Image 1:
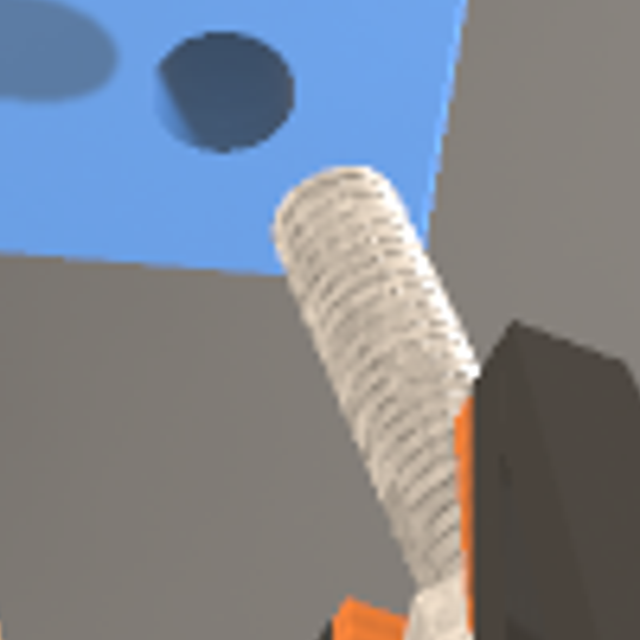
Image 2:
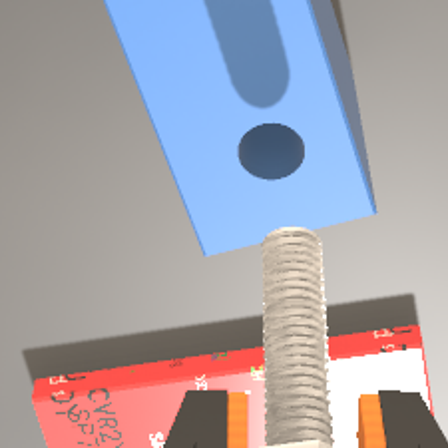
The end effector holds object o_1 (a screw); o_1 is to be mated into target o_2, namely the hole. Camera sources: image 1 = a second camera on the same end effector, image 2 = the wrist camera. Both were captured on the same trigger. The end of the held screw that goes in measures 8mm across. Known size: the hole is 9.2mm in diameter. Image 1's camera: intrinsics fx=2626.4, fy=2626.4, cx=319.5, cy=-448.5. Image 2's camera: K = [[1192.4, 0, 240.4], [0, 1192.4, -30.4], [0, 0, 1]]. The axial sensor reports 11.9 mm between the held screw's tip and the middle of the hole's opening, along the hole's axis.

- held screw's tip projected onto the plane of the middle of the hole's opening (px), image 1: (327, 95)
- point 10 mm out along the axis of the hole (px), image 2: (273, 194)
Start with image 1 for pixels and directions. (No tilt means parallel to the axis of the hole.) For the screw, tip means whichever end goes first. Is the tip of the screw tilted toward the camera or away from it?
toward
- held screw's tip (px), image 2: (291, 242)
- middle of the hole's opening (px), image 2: (271, 151)
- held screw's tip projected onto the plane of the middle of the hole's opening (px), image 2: (288, 189)
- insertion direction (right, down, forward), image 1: [-0.03, -0.40, 0.92]
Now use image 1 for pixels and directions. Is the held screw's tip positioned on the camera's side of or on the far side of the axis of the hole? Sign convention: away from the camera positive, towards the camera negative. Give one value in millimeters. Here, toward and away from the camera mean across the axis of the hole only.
0.4
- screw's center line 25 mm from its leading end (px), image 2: (298, 427)
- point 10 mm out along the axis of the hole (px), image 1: (221, 190)
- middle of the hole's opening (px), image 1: (222, 92)
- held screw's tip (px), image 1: (332, 212)
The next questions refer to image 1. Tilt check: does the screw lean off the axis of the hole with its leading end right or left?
left
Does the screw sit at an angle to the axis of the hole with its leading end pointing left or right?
left
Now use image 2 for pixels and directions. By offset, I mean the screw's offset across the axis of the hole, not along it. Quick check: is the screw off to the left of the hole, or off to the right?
It's off to the right.
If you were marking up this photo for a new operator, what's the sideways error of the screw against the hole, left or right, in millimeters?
Right, 2.1 mm
